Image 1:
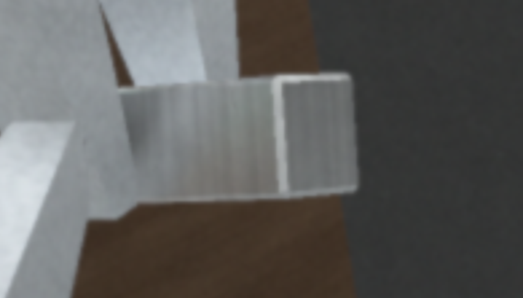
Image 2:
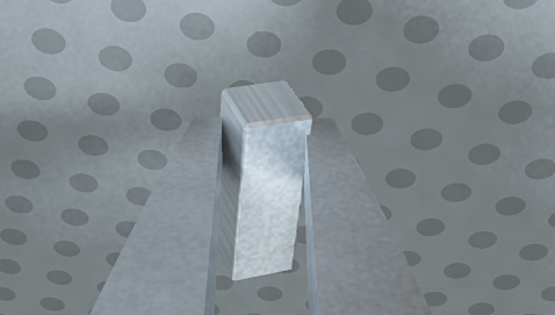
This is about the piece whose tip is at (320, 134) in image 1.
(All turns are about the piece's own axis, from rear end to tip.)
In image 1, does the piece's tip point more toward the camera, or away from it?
Toward

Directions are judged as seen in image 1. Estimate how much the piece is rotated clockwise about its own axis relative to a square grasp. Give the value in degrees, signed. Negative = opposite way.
+21.2

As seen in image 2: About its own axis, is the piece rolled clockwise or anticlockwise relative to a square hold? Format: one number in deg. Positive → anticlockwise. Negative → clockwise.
+21.2

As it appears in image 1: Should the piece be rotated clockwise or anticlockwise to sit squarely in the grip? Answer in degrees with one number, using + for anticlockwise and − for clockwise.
+21.2

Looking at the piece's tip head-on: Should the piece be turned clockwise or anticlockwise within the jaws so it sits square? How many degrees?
21.2° anticlockwise
